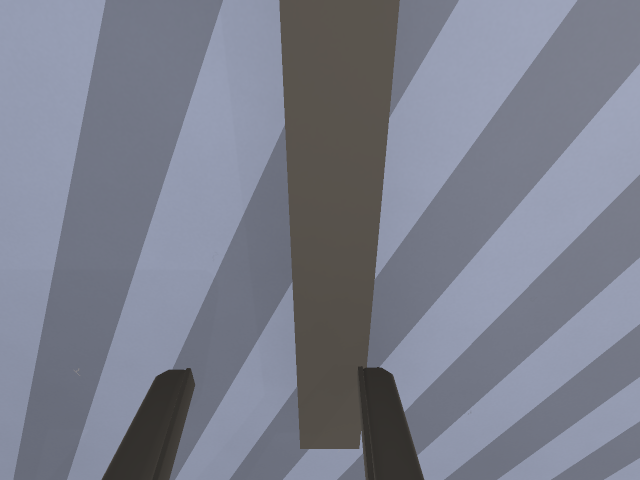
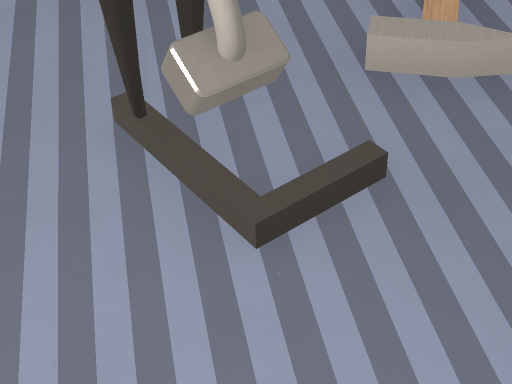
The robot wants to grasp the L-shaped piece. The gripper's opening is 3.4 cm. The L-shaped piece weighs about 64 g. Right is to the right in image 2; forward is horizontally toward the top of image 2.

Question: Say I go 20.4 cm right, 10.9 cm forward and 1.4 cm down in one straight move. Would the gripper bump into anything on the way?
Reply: Yes
